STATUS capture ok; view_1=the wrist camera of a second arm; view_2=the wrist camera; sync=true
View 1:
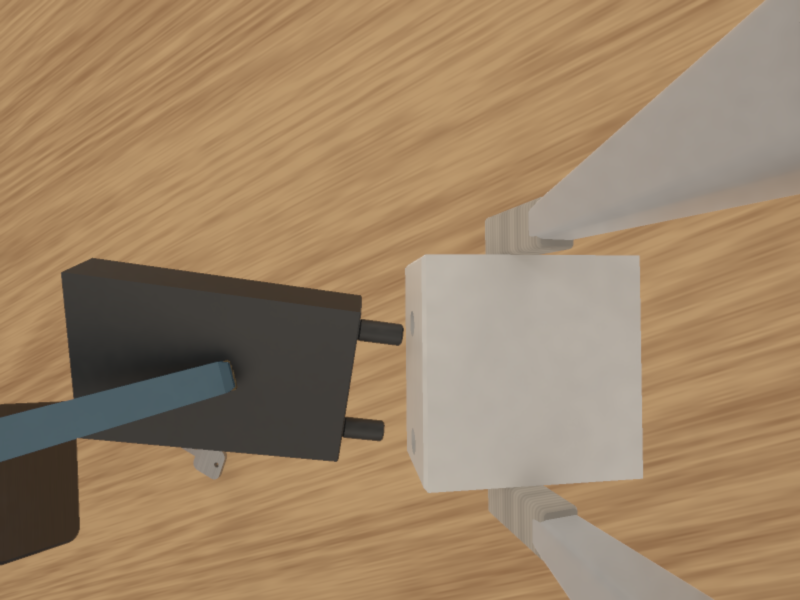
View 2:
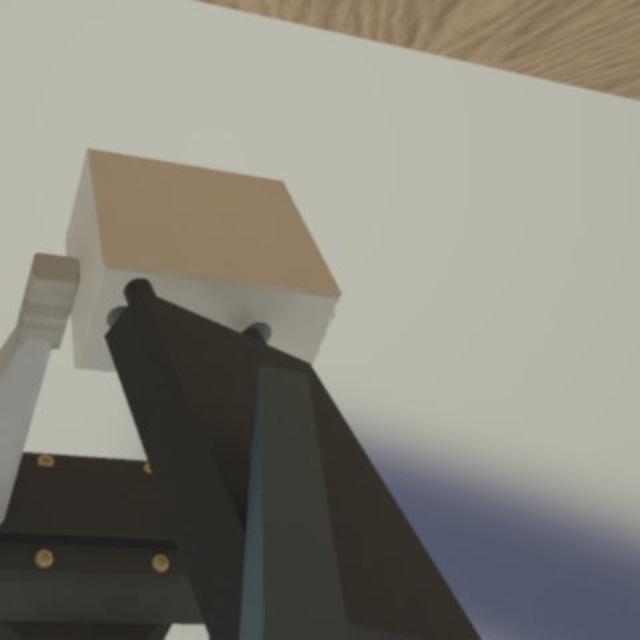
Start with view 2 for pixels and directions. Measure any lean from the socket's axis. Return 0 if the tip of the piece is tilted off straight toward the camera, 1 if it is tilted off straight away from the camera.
0
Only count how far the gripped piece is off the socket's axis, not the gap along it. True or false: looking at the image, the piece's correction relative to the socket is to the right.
False
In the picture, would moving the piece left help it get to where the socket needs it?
Yes
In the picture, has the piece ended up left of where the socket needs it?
No
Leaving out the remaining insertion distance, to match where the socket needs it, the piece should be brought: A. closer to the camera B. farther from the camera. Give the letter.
B
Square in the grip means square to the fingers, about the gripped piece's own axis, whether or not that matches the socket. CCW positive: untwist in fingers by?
+27.9°
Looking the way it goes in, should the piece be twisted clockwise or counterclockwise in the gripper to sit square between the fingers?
It should be twisted counterclockwise in the gripper.
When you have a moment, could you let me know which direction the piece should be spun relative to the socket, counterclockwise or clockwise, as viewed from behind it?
Counterclockwise
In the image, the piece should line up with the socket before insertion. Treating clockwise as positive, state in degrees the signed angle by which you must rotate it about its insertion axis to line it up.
-22.1°
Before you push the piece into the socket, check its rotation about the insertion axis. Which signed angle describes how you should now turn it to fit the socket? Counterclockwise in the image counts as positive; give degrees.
+22.1°
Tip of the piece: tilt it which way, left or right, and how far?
7.5° to the right
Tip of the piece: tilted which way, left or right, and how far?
7.5° to the left
